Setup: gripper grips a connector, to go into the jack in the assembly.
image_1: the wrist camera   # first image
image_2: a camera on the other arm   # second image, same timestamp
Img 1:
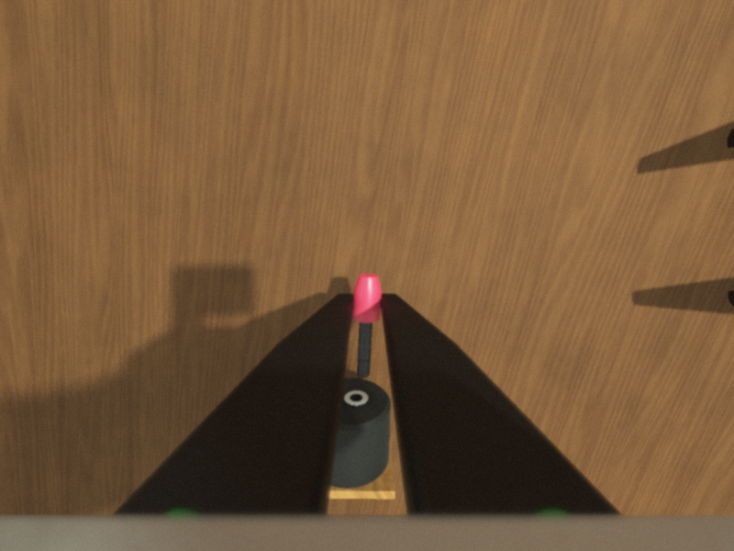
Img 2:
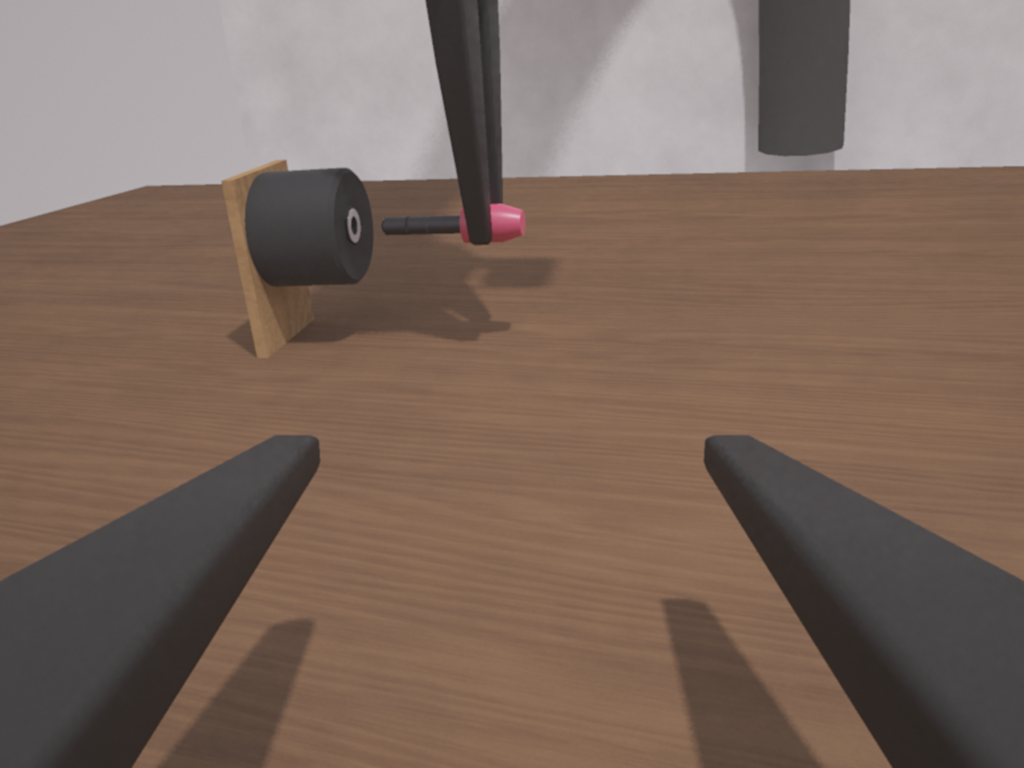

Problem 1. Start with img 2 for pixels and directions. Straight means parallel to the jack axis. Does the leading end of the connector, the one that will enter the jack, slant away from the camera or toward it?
away
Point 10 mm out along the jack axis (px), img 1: (356, 379)
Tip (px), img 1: (363, 375)
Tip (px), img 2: (383, 226)
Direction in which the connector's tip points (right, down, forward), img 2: [-0.97, -0.02, 0.23]
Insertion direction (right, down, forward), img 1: [-0.01, 0.97, 0.22]
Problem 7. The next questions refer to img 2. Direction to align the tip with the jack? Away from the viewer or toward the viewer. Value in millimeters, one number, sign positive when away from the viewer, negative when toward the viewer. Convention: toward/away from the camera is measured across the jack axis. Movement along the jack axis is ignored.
3.2
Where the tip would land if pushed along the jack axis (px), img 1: (362, 397)
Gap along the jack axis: 12.4 mm
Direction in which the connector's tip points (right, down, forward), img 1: [-0.05, 0.98, 0.21]
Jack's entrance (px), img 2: (354, 225)
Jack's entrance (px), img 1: (356, 397)
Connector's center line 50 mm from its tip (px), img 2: (521, 222)
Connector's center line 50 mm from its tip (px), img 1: (368, 276)
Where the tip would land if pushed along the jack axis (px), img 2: (351, 227)
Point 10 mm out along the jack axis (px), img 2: (380, 224)
